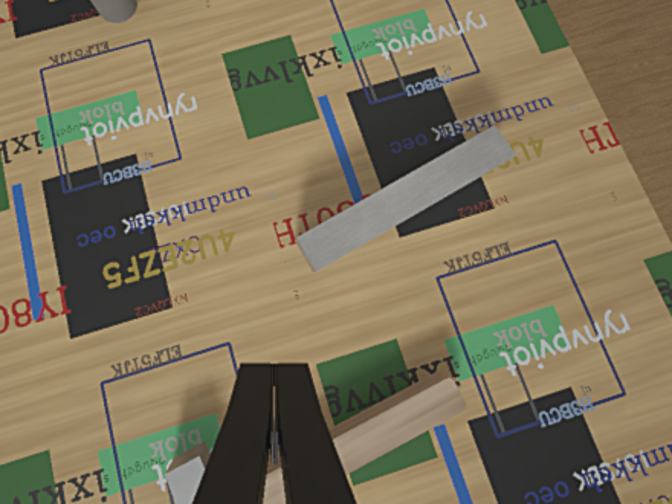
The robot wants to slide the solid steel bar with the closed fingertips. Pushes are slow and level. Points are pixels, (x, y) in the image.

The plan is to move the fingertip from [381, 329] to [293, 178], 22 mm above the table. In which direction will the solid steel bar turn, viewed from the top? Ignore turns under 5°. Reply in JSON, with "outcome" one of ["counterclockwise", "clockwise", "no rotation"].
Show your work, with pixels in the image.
In the image, it goes mostly up.
The center of mass is at [402, 199]. Projected to the push's height, it's at [406, 197].
The push's line passes left of the center of mass.
Pushing up, left of the center of mass, turns it clockwise.
Answer: {"outcome": "clockwise"}
